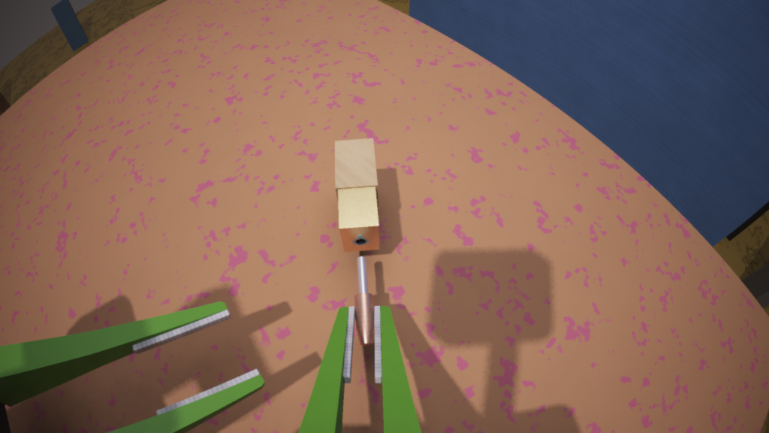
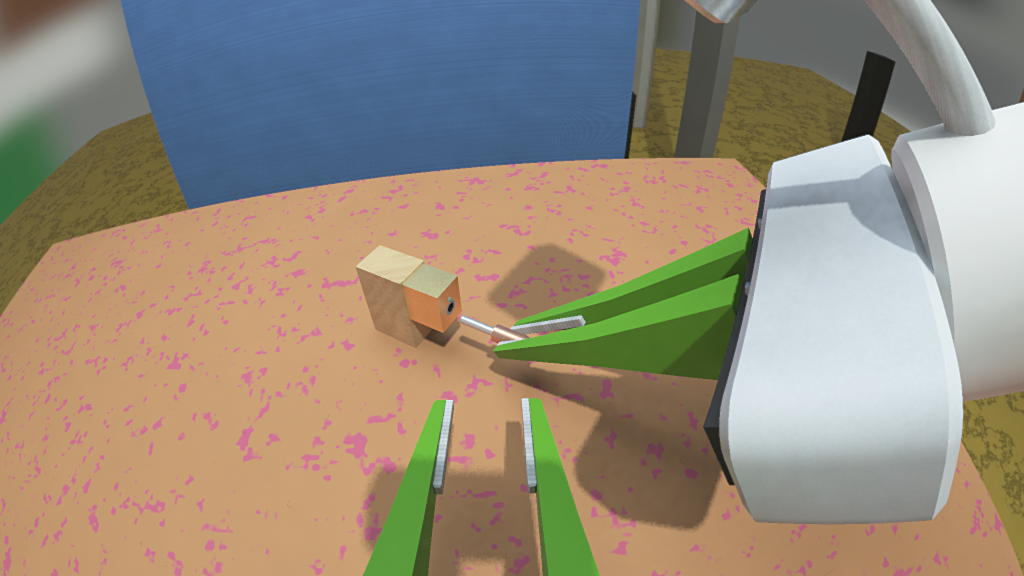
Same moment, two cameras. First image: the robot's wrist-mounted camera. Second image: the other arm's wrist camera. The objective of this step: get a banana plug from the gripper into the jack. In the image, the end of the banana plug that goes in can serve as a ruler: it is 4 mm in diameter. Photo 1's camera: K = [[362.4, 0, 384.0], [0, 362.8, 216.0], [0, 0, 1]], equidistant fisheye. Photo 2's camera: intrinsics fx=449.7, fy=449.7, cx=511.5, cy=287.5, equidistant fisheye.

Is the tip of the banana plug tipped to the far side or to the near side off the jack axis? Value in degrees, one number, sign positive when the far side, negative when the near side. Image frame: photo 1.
-0.9
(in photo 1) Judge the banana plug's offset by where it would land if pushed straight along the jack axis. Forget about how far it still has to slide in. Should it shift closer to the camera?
Yes
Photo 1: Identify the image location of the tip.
[361, 257]
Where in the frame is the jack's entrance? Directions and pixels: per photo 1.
[360, 241]
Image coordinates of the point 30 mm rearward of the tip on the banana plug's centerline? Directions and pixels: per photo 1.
[365, 323]
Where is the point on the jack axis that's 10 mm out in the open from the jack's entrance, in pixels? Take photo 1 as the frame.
[362, 262]
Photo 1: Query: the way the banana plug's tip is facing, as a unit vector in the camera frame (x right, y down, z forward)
[-0.08, -0.86, 0.50]
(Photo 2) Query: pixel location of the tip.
[461, 318]
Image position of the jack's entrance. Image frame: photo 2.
[450, 307]
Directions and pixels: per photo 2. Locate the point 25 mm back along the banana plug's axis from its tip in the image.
[509, 338]
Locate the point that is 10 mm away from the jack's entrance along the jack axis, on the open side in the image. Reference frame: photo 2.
[469, 314]
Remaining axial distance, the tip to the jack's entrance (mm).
6 mm
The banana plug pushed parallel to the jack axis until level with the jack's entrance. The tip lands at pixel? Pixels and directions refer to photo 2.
[451, 314]
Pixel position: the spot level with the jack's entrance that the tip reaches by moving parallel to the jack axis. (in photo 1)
[360, 246]
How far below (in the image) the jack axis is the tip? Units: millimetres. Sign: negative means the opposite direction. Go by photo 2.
3
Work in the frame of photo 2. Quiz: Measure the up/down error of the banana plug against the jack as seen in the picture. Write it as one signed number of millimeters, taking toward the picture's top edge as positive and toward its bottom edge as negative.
-3 mm
